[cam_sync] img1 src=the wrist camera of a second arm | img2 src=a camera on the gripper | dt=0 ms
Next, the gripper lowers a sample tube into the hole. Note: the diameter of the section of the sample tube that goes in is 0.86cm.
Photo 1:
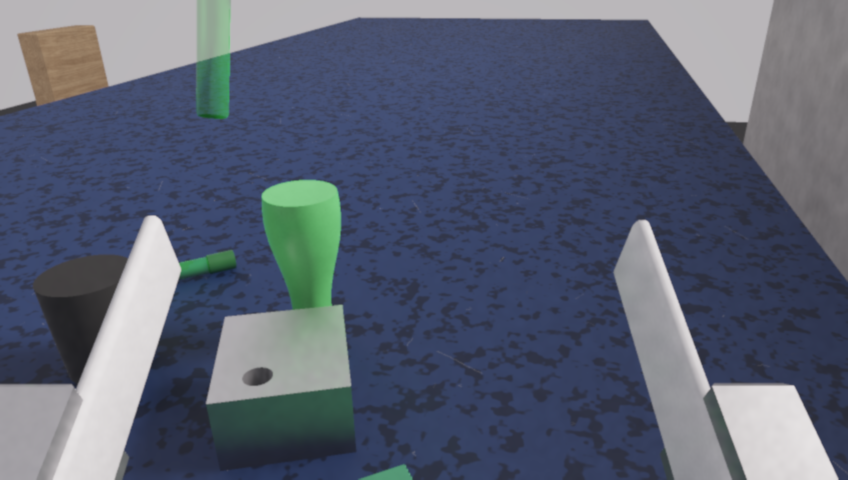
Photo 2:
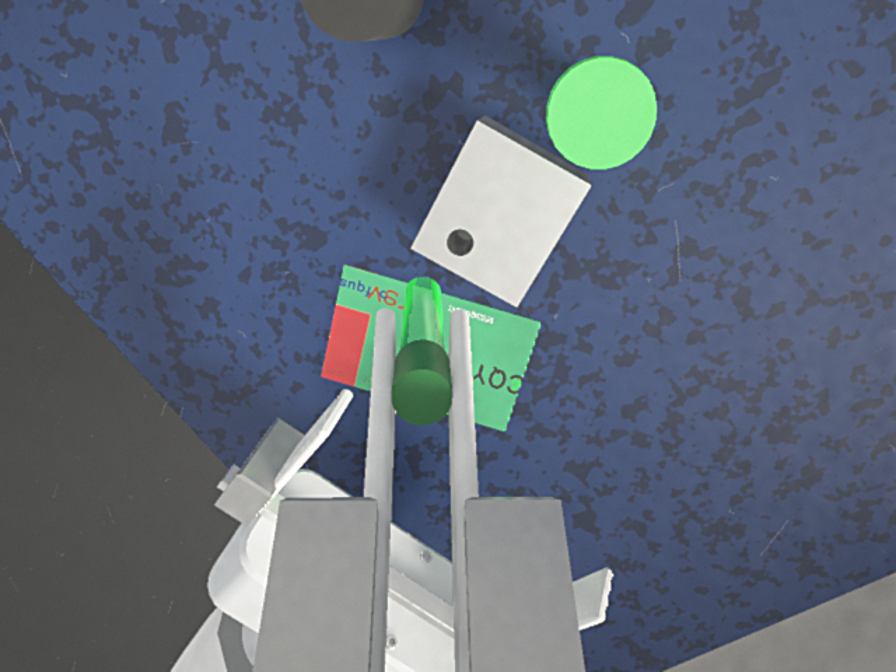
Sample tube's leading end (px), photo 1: x=212, y=116
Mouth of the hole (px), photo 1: x=257, y=376
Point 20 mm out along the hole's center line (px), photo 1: x=249, y=325
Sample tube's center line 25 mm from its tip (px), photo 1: x=213, y=23
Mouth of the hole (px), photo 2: x=460, y=242
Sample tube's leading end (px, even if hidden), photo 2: x=422, y=292
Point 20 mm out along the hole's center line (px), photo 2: x=452, y=256
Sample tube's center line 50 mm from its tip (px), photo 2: x=422, y=375
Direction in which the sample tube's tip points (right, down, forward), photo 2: [-0.03, -0.35, 0.94]
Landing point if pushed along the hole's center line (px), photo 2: x=464, y=221
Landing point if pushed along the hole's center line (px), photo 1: x=252, y=363
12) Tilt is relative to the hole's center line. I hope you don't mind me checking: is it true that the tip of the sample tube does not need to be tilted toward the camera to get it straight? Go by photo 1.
Yes
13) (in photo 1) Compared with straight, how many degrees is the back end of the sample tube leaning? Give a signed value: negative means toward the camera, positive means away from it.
+4°
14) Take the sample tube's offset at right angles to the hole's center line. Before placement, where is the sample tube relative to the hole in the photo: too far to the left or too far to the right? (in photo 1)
It's too far to the left.
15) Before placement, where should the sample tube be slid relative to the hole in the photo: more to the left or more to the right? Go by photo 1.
It should be slid more to the right.
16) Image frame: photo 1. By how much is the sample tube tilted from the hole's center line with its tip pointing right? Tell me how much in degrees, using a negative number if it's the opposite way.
-9
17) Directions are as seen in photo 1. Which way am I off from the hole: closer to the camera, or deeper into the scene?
Deeper into the scene.
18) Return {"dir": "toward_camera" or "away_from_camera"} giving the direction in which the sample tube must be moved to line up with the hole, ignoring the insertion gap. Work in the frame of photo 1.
{"dir": "toward_camera"}
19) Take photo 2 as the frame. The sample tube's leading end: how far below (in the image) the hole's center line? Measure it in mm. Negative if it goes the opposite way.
-7.7
